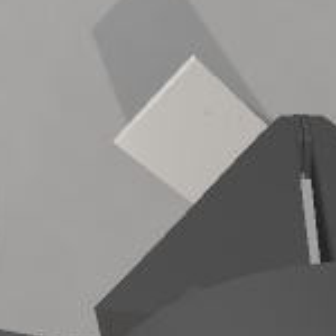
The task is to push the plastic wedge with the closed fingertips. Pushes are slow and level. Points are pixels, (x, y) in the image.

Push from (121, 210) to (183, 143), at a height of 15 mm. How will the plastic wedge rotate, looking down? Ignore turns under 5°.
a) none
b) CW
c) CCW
a
